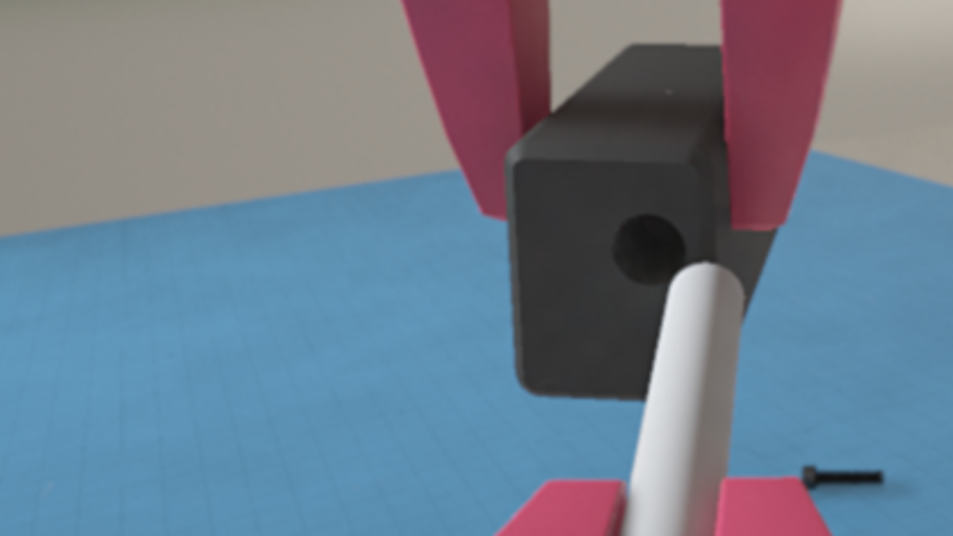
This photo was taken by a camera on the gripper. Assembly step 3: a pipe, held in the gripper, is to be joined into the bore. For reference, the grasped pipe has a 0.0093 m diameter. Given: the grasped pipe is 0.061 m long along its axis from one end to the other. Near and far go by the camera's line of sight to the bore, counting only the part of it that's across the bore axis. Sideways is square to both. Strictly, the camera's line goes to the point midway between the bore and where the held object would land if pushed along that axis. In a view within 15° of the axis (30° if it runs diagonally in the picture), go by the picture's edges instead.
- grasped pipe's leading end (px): [706, 297]
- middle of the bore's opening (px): [648, 249]
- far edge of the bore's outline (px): [632, 280]
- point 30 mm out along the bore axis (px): [579, 360]
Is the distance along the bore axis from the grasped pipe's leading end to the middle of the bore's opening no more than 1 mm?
yes
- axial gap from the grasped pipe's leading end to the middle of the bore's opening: 0.9 mm
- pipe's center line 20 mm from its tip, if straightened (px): [671, 372]
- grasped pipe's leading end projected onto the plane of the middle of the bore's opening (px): [708, 294]
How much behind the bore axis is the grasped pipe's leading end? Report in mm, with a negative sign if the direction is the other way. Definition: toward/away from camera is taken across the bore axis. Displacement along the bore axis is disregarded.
1.4
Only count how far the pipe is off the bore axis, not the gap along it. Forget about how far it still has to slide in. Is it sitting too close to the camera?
No
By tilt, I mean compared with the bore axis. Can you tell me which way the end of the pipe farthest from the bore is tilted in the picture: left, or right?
Right
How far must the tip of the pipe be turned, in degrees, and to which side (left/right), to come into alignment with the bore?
8 degrees, right
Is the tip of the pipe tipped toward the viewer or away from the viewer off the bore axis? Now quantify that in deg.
2° toward
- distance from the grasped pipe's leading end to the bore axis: 9.4 mm
